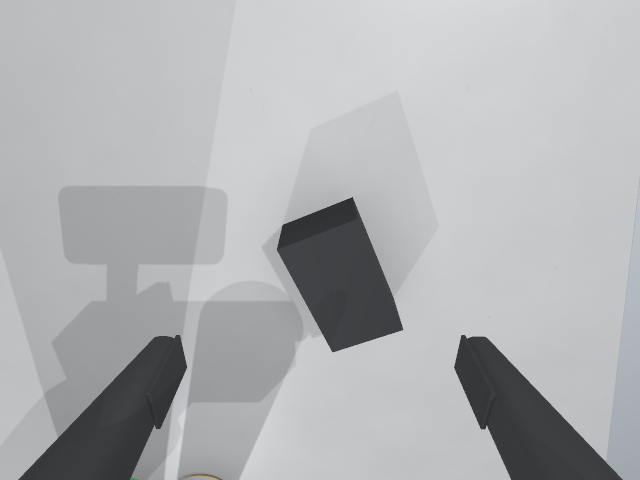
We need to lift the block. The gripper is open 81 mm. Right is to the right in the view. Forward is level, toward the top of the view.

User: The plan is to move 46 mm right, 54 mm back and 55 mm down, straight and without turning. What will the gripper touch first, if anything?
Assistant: Nothing

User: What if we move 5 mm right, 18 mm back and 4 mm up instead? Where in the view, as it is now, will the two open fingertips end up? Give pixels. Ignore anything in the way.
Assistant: (207, 403) and (469, 403)

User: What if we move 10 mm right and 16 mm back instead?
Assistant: (223, 390) and (479, 390)

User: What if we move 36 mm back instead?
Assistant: (201, 430) and (439, 430)

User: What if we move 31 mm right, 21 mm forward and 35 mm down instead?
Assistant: (295, 235) and (522, 235)
